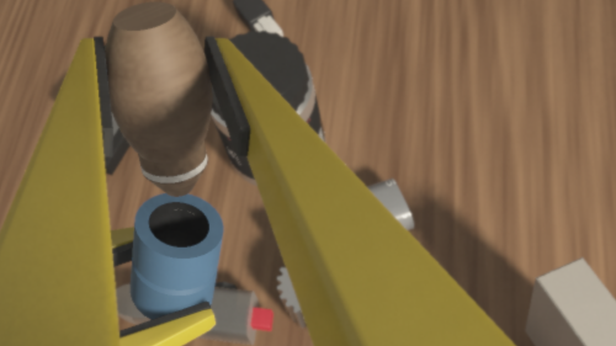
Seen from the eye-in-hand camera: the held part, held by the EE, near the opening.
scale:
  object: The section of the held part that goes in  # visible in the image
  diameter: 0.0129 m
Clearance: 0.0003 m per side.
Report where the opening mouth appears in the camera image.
(179, 224)
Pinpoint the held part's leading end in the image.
(179, 187)
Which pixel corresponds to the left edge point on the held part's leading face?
(164, 188)
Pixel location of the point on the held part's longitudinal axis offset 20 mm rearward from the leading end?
(161, 101)
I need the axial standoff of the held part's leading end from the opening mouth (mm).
20.9
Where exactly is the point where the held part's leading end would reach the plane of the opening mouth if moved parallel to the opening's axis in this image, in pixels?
(171, 259)
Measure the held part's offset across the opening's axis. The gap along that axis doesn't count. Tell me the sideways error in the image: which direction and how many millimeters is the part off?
Left, 0.8 mm
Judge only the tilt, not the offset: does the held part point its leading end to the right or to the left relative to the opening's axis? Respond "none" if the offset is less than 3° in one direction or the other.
right
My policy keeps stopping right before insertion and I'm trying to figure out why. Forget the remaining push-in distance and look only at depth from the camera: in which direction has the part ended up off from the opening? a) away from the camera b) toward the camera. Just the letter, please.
b
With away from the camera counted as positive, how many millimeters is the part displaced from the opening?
-10.2 mm
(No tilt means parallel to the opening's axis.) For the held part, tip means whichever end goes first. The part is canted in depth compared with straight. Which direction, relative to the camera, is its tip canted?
Toward the camera
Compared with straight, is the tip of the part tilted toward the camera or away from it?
The tip is tilted 6.7° toward the camera.
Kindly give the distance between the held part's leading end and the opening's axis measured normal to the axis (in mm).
10.2
